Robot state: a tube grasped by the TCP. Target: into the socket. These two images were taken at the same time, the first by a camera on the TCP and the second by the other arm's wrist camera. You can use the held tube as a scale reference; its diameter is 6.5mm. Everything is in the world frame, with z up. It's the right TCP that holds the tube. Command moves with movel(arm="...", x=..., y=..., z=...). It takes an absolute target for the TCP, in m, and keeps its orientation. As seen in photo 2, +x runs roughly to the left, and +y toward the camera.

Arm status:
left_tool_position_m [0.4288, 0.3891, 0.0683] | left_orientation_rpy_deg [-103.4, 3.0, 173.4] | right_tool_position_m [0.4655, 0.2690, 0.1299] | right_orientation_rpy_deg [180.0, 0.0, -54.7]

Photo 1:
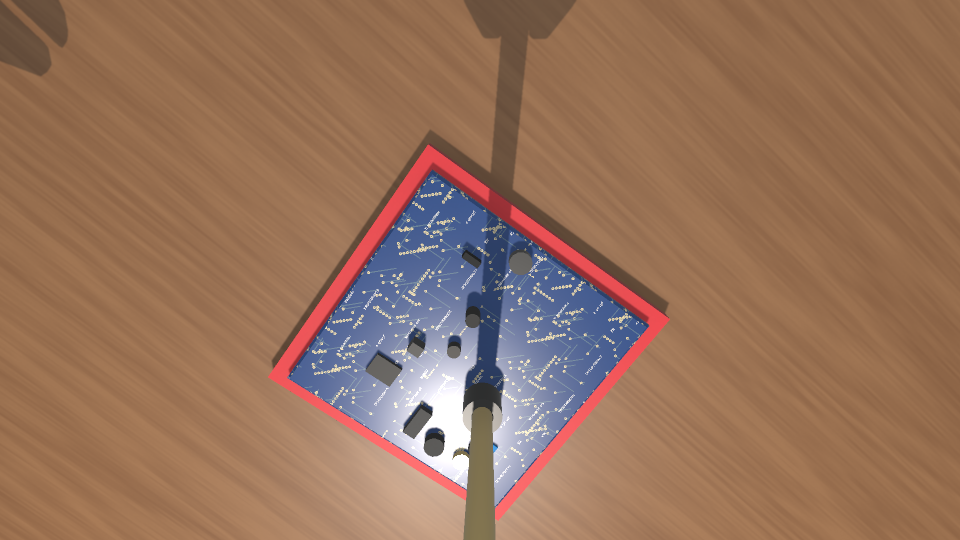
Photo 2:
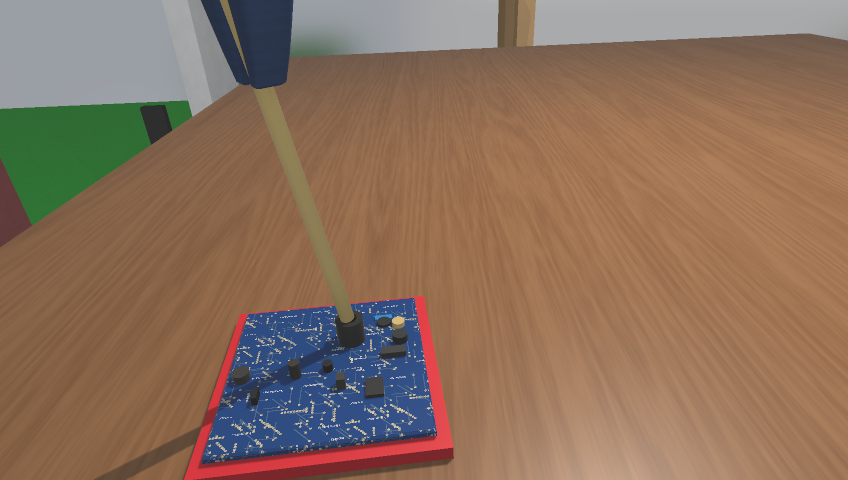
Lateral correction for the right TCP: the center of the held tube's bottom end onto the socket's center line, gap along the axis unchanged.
movel(arm="right", x=0.4650, y=0.2685, z=0.1299)
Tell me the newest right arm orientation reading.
[180.0, 0.0, -54.7]
